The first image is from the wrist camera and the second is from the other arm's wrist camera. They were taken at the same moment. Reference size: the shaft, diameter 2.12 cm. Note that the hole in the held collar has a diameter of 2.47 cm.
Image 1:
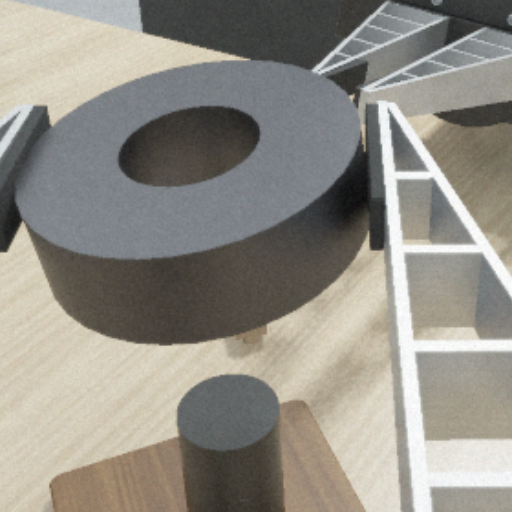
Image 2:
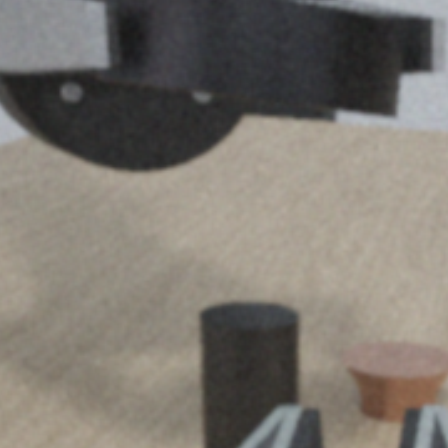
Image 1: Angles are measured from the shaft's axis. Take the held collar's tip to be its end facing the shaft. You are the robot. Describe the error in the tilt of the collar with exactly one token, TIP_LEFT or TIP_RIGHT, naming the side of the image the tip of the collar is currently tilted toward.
TIP_RIGHT
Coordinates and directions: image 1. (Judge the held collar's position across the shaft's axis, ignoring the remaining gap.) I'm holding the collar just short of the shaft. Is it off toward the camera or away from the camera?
It's off away from the camera.
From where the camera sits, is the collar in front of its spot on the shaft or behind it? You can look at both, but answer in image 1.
behind
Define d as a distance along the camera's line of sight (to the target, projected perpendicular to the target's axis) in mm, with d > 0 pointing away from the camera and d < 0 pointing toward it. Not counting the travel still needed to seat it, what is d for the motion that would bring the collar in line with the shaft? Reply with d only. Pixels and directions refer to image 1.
-1
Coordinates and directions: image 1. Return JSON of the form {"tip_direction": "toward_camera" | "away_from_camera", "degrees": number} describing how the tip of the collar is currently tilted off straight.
{"tip_direction": "away_from_camera", "degrees": 4}
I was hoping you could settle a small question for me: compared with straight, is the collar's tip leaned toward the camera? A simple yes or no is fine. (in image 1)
No
